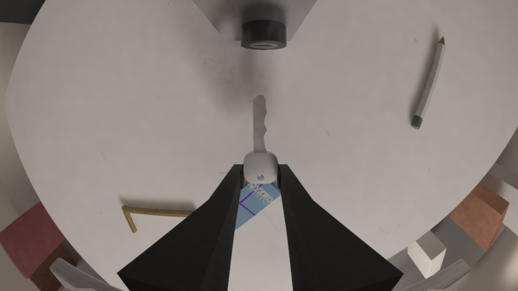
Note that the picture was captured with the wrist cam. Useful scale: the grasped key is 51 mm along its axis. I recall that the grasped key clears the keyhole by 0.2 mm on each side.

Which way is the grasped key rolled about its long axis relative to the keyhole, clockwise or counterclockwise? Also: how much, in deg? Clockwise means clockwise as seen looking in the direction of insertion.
Can't tell exactly from this view: probably between 17 deg clockwise and 14 deg counterclockwise. A closer look or another angle would help.

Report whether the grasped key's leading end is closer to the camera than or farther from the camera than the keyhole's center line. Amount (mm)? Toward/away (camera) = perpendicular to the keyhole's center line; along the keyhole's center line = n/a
Can't tell exactly from this view: probably between 0.0 mm and 11.0 mm farther. A closer look or another angle would help.

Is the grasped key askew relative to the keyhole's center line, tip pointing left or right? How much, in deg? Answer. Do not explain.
0 deg

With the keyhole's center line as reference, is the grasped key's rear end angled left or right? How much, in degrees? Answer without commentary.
0 deg

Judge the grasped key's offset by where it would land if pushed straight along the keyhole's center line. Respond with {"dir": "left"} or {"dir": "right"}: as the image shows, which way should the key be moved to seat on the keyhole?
{"dir": "right"}

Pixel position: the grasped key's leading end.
[260, 94]

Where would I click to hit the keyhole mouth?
[263, 45]

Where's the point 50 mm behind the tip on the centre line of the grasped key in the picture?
[260, 180]

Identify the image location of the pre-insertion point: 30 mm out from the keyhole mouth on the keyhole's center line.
[263, 104]

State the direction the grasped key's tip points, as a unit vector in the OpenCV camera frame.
[0.00, -0.96, -0.29]

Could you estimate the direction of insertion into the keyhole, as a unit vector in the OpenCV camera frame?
[0.01, -0.96, -0.29]

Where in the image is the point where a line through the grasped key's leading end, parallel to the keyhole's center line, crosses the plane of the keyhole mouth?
[260, 47]

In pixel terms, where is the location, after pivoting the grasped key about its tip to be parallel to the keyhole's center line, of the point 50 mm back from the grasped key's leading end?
[260, 180]

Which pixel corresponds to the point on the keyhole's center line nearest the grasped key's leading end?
[263, 95]

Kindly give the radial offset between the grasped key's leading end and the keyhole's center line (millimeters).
5.6 mm

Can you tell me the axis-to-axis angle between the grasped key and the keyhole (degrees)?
0 deg
